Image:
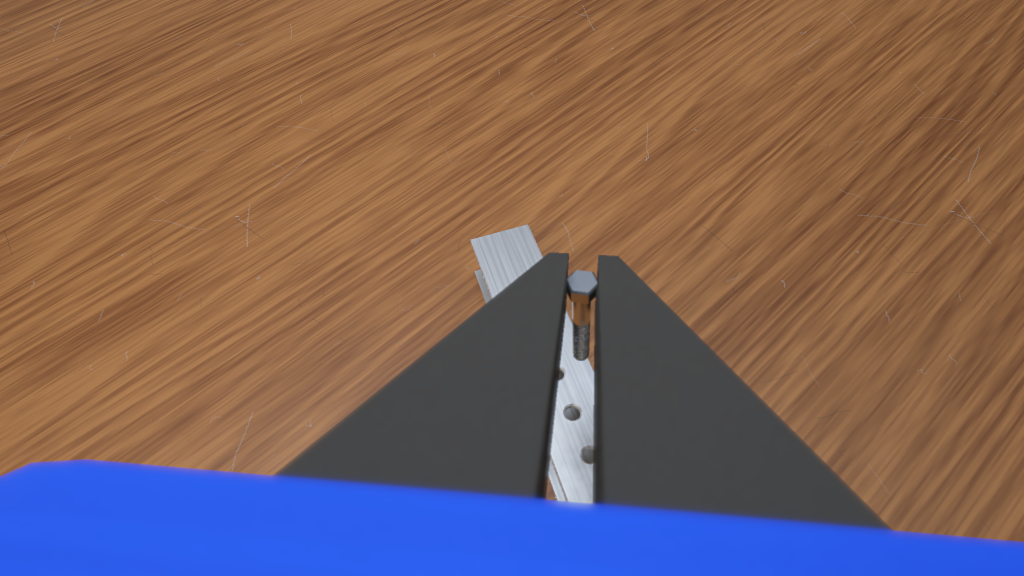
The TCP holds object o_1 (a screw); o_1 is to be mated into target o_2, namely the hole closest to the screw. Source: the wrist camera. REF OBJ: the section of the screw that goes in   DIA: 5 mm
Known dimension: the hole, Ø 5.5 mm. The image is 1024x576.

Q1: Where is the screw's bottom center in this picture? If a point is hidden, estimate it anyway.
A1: [580, 354]
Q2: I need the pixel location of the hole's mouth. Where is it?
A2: [572, 412]
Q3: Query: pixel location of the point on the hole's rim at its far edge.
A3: [573, 405]
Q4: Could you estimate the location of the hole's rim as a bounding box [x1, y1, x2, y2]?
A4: [564, 405, 580, 419]
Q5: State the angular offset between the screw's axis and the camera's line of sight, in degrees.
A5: 33°
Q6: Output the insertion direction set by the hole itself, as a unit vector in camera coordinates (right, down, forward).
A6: [0.04, 0.60, 0.80]
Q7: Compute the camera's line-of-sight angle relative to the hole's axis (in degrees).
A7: 27°
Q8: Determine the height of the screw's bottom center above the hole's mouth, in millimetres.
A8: 38.3 mm
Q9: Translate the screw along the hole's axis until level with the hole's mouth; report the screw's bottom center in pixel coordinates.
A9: [576, 413]
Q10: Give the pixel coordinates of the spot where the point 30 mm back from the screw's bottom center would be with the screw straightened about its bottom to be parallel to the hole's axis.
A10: [584, 293]
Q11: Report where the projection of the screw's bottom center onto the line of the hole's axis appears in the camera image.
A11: [575, 352]
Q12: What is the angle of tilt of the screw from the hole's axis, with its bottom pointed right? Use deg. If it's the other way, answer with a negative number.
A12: 1
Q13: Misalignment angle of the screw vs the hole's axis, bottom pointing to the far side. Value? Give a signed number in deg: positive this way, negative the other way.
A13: -1
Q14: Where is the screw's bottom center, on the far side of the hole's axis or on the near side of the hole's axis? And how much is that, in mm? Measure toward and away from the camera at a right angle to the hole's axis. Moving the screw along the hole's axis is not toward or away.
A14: near side, 0.4 mm
